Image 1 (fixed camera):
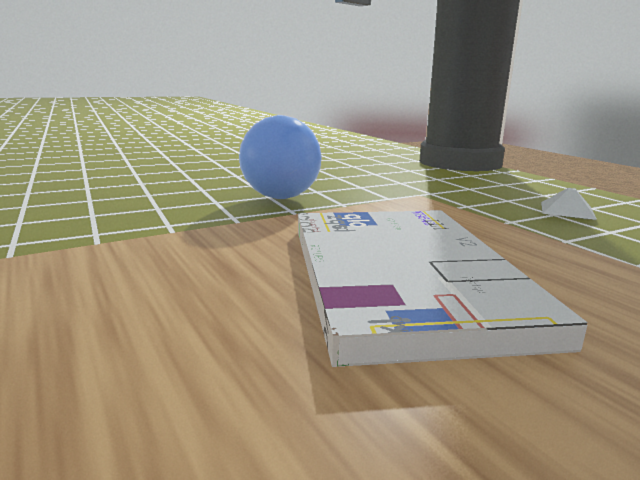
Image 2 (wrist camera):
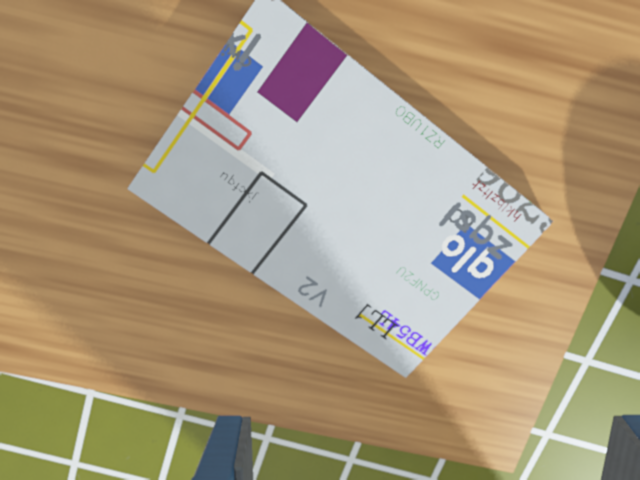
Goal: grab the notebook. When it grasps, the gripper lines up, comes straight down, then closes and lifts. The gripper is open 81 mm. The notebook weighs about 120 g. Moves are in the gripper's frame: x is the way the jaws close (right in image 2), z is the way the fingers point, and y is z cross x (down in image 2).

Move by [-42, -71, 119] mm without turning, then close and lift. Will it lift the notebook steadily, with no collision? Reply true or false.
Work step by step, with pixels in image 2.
Open fingertips: [162, 78] and [382, 79]
Their height above the table: 7 mm
Way in: a finger hits the notebook at [384, 85].
Answer: false
